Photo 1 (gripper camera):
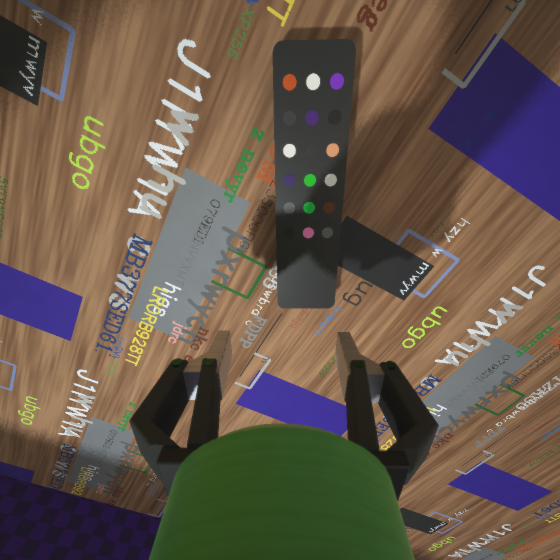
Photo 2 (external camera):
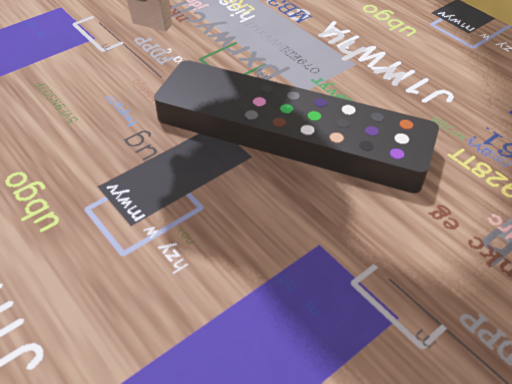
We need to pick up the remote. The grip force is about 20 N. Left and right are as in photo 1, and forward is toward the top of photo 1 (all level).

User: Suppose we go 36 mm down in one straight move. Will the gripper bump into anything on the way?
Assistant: No
